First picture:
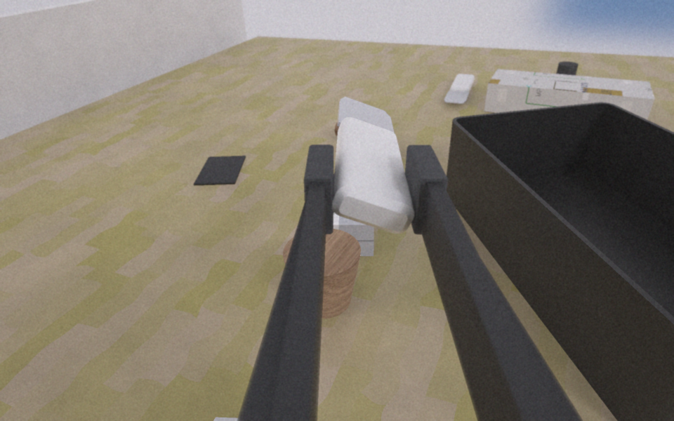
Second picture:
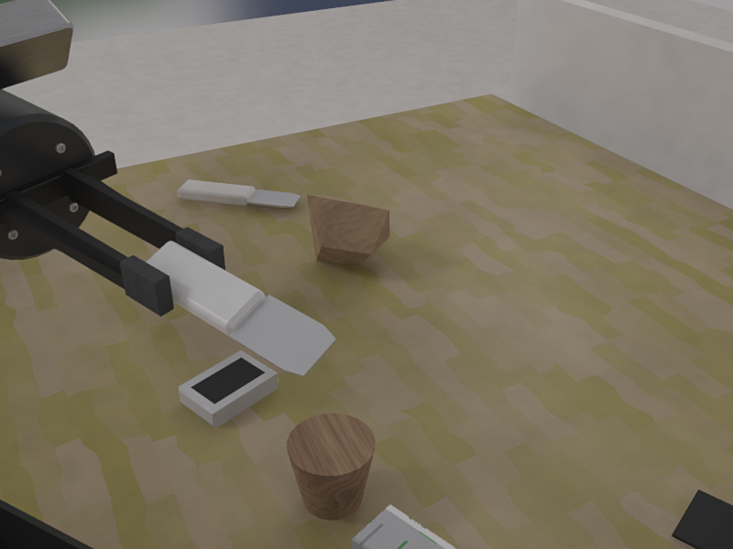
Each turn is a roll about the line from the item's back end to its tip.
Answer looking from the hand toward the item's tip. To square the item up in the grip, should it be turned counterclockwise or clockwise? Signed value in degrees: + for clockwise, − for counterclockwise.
-19.5

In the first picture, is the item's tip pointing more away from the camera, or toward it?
away
